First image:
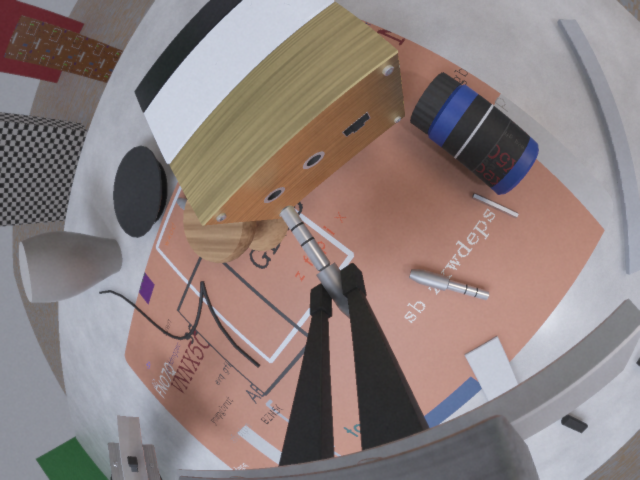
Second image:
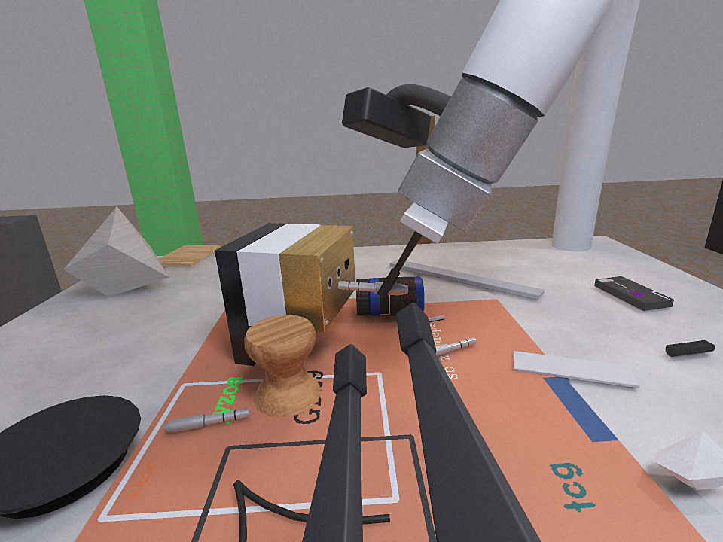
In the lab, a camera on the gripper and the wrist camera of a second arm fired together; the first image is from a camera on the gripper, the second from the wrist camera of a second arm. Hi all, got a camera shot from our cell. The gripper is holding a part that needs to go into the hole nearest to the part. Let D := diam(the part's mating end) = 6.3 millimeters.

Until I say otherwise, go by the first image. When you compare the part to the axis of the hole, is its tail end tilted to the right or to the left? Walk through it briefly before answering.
Tip at (285, 208)
30 mm back along its center line: (325, 268)
If it were straight, that would be at (327, 267)
The difference has a component of 2.2 px to the left
At about 2.46 px/mm, that's 2.2 / 2.46 = 0.9 mm
Its tail end leans asin(0.9 / 30) = 2° that way, so its tip points to the right
=> left
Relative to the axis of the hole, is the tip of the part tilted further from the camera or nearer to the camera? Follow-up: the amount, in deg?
0°
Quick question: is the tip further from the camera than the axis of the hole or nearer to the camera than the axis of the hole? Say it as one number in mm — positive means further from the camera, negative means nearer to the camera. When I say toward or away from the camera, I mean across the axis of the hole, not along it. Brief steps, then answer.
The first image: tip at (285, 208), hole at (274, 195)
The second image: tip at (338, 284), hole at (329, 282)
Let g be the gap along the axis, d the offset away from the first image's camera, and s the offset to the right in the first image
s ≈ 0.5 mm
In the first image it looks 7.3 mm out along the axis: 0.95 g + 0.32 d = 7.3
In the second image it looks 1.4 mm across the axis (down is positive): 1.0 d - 0.04 s = 1.4
Solving: g = 7.2 mm, d = 1.4 mm
=> 1.4
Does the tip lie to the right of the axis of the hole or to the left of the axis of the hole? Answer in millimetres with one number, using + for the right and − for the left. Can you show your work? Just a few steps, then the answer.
Tip at (285, 208), hole at (274, 195)
Gap along the axis ≈ 7.2 mm
Pushed straight in, it lands at (276, 195)
Its miss has a component of 1.2 px to the right
Scale that way ≈ 2.37 px/mm
Offset = 1.2 / 2.37 = 0.5 mm
=> 0.5
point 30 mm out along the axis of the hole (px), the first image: (315, 253)
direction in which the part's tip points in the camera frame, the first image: [-0.56, -0.82, 0.10]
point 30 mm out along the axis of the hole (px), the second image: (366, 284)
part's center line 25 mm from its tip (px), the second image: (369, 287)
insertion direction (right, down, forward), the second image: [-0.96, -0.05, 0.26]
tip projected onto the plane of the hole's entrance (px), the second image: (330, 284)
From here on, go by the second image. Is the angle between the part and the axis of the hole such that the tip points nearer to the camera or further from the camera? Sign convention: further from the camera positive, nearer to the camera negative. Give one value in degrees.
2
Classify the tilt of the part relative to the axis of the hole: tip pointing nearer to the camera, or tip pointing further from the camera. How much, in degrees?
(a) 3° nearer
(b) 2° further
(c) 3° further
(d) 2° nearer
b
